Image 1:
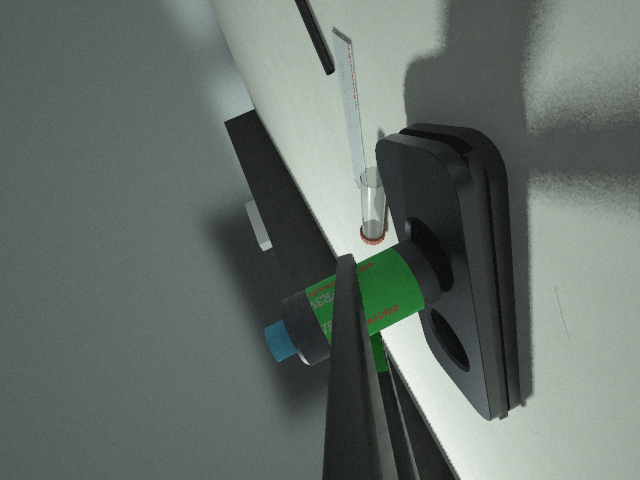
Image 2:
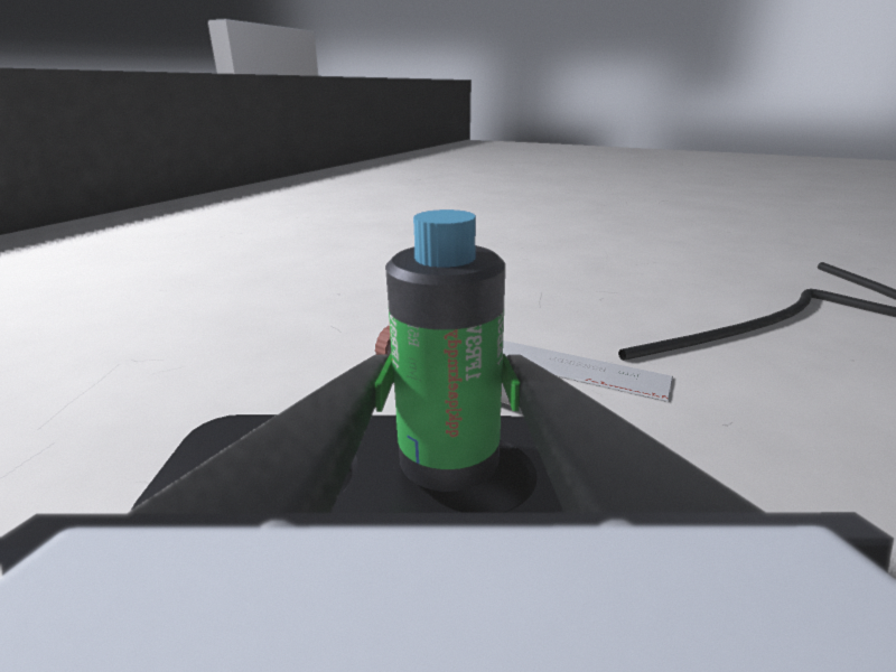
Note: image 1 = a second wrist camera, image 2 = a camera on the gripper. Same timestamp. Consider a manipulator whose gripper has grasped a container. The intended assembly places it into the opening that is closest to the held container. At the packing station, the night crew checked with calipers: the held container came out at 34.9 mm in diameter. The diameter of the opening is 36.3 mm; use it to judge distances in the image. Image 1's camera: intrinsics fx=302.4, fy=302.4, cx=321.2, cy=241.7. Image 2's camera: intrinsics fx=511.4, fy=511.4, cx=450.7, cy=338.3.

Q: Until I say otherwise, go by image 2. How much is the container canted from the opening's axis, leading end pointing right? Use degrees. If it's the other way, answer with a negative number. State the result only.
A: +1

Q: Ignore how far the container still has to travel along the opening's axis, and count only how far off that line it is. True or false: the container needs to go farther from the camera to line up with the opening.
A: False

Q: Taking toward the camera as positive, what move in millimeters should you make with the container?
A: 3 mm

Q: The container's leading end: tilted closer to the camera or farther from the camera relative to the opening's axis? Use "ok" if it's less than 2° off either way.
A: ok

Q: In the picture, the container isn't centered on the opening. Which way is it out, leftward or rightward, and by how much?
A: Leftward, 10 mm
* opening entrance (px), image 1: (427, 254)
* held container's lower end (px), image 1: (423, 268)
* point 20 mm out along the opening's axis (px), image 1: (390, 271)
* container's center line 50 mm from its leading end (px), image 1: (337, 312)
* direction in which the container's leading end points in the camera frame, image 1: [0.90, -0.44, 0.06]
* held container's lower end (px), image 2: (449, 460)
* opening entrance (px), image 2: (478, 471)
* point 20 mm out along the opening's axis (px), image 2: (480, 424)
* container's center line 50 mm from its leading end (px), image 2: (446, 333)
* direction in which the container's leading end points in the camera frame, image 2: [0.01, 0.90, 0.44]
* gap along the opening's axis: 2 mm
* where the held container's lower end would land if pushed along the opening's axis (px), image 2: (449, 465)
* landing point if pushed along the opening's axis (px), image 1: (426, 266)

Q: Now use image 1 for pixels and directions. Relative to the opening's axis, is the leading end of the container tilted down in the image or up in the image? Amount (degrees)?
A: up, 1°

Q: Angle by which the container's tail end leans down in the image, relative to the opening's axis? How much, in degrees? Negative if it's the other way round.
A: +1
